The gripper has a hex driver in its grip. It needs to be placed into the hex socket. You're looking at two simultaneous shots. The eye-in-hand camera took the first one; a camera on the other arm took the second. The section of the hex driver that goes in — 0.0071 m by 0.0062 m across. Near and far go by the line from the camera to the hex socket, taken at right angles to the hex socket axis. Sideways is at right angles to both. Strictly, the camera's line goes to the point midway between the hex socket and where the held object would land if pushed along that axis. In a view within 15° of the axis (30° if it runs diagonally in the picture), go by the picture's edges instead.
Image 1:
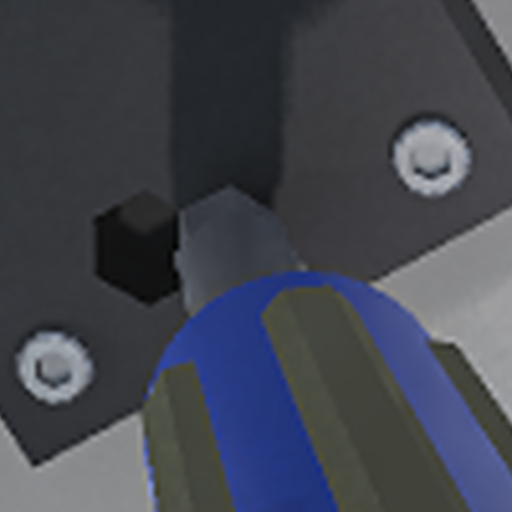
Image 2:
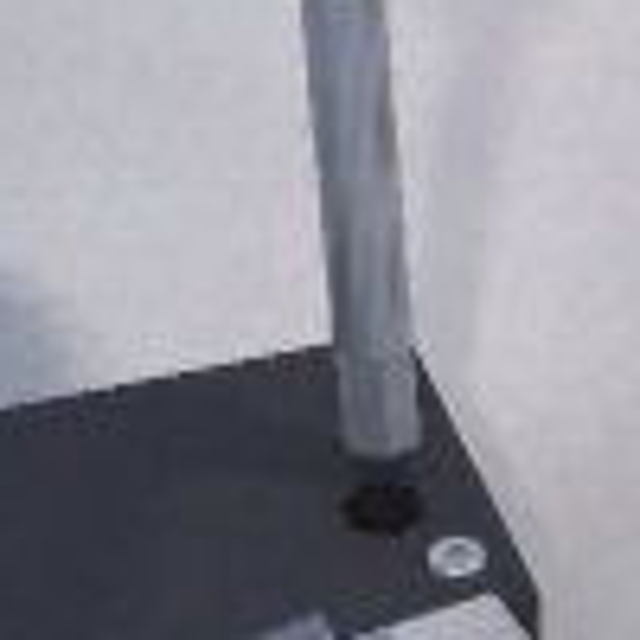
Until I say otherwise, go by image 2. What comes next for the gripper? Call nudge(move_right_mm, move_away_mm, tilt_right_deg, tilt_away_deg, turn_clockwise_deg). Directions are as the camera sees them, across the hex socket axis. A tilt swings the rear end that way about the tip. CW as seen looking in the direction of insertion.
nudge(-0.1, -5.8, 2, -14, -5)
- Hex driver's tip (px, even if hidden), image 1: [226, 239]
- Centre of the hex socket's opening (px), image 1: [146, 248]
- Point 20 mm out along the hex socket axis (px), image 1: [84, 350]
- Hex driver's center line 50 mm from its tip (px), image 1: [308, 443]
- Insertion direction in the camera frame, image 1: [0.07, -0.25, 0.97]
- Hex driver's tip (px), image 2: [382, 445]
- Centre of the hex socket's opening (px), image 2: [383, 509]
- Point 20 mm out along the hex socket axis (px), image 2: [375, 324]
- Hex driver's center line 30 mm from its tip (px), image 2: [353, 122]
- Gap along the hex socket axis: 2.4 mm
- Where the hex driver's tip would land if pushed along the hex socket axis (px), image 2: [383, 467]
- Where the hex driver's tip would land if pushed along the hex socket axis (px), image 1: [232, 228]
